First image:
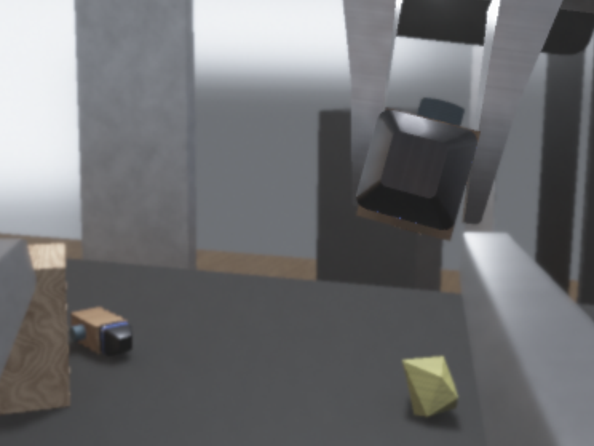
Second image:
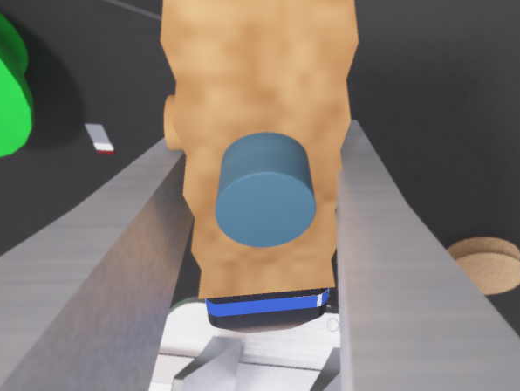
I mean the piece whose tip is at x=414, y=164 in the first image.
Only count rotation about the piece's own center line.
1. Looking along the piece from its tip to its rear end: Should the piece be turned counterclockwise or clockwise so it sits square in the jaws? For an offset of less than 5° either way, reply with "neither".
Counterclockwise
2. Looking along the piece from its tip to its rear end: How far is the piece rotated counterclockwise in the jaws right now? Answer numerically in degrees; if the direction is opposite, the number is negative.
-7
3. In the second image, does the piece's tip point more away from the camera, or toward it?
Away
